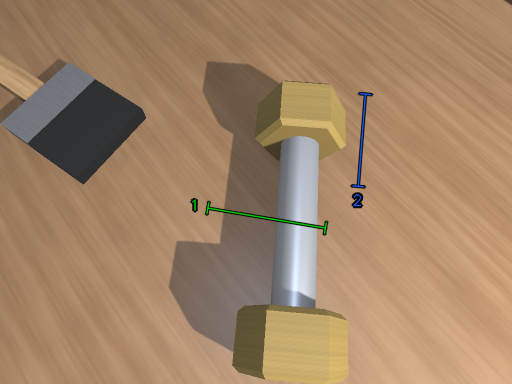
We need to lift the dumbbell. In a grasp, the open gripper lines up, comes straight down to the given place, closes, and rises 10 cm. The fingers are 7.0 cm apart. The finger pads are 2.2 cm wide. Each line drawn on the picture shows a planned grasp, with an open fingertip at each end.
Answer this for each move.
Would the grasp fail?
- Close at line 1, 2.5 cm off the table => No.
